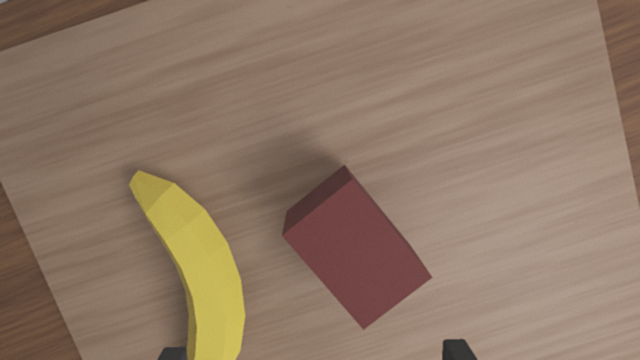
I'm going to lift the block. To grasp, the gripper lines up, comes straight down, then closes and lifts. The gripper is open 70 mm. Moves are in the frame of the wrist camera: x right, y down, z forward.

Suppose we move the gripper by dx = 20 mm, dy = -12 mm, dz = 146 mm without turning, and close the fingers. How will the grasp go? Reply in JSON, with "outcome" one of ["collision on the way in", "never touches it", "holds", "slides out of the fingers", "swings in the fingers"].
{"outcome": "holds"}

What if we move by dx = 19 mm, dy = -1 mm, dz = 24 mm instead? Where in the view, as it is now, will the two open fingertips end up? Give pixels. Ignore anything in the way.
[268, 326] and [482, 320]

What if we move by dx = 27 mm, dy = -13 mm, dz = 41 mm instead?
[295, 277] and [486, 272]

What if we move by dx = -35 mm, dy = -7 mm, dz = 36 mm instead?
[117, 299] and [316, 294]
